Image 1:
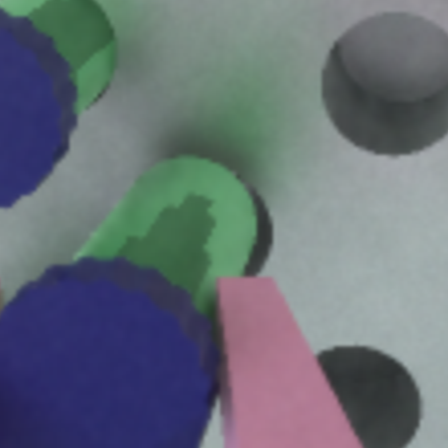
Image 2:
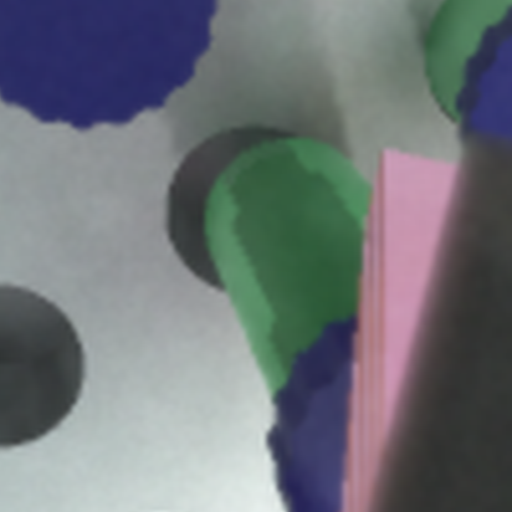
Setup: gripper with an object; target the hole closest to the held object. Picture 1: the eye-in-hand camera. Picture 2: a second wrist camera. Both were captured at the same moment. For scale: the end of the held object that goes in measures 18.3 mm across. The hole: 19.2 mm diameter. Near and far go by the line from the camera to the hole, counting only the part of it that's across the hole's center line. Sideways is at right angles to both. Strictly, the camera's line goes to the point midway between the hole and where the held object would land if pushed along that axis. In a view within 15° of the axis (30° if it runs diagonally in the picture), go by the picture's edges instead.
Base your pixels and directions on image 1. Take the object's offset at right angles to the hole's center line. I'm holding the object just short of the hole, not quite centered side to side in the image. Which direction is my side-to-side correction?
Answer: Rightward.

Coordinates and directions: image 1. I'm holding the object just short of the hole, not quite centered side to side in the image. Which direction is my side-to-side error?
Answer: Leftward.

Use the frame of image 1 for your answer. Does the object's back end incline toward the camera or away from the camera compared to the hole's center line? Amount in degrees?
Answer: toward, 4 degrees
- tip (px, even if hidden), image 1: (189, 222)
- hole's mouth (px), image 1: (204, 232)
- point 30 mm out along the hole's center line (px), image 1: (166, 308)
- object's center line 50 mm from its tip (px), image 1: (125, 333)
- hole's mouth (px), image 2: (252, 211)
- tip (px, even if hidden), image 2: (288, 218)
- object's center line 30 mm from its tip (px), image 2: (339, 306)
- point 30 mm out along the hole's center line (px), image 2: (275, 285)
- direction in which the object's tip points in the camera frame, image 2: [-0.21, -0.34, 0.92]
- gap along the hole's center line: 5.7 mm
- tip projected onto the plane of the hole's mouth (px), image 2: (283, 206)
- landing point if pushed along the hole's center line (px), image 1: (196, 209)

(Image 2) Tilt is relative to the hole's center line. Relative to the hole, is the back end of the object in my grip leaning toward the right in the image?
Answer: Yes
